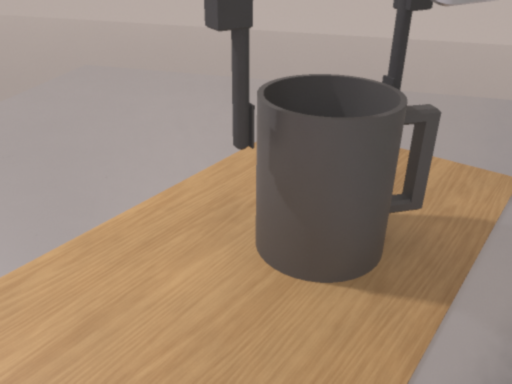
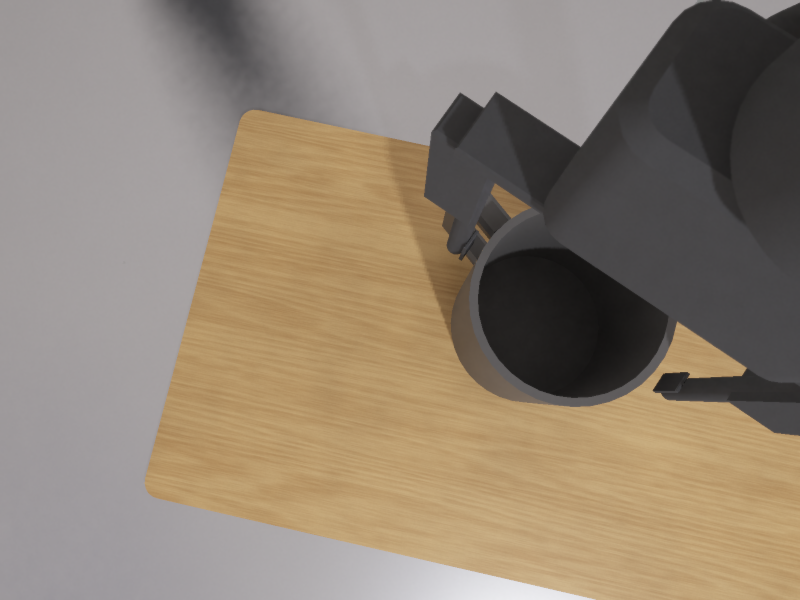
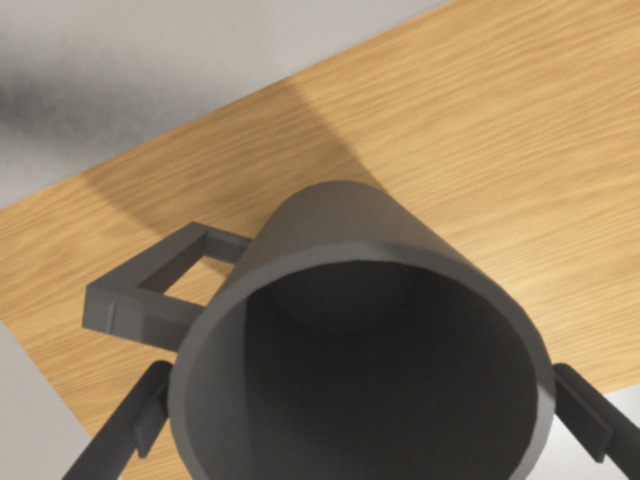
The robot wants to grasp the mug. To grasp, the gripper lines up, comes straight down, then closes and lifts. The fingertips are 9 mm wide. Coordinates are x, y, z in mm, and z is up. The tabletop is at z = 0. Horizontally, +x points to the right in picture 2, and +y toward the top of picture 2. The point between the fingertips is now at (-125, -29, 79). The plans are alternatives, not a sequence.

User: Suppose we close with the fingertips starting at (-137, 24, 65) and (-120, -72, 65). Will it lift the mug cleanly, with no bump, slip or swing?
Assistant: Yes

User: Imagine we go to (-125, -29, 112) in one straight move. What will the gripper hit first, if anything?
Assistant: Nothing

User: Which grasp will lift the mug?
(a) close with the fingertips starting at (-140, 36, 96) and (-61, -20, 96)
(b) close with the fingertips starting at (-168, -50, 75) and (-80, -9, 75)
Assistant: (b)
